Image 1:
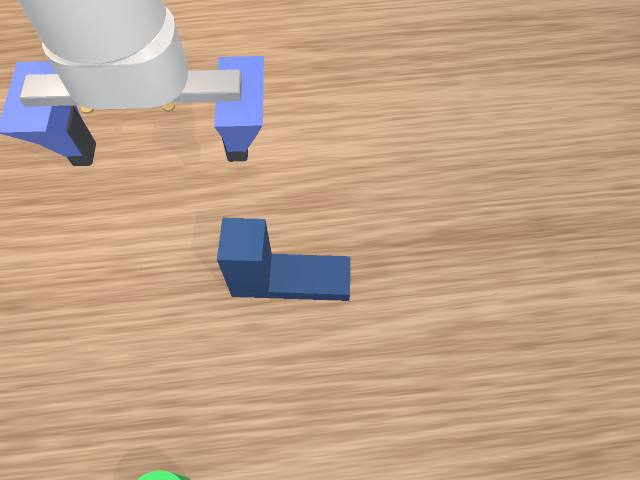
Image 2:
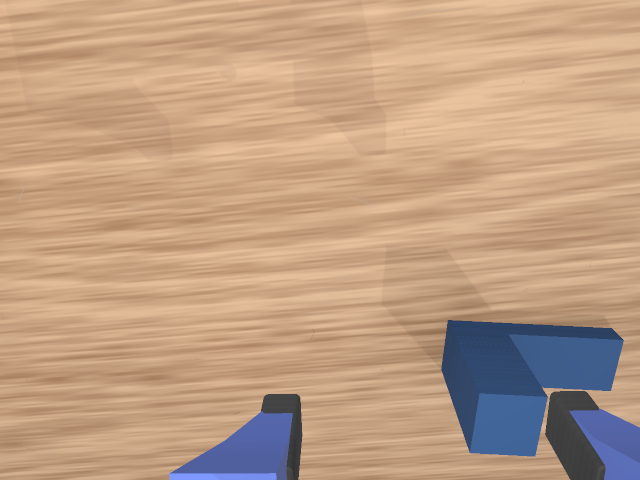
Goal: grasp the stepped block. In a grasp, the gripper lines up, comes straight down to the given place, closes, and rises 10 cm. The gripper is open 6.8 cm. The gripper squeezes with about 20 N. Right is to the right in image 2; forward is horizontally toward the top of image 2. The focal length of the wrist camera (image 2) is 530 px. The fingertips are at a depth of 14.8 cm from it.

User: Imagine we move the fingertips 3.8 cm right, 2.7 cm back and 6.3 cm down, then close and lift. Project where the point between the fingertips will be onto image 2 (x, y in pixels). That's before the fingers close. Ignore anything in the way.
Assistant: [488, 373]

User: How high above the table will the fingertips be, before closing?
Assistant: 2.9 cm

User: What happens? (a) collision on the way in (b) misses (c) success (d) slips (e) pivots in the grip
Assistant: c

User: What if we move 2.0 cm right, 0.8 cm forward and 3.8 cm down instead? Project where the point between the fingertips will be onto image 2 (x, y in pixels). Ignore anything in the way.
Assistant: [467, 325]

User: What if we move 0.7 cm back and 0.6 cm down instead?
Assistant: [416, 422]

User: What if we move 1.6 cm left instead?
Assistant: [366, 414]

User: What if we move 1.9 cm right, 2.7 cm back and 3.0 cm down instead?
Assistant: [459, 426]

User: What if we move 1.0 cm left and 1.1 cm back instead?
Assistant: [385, 448]

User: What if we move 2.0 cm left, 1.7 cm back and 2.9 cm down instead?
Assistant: [348, 401]

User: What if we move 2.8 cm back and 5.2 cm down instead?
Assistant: [397, 390]

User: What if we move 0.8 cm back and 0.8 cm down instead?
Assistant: [417, 419]
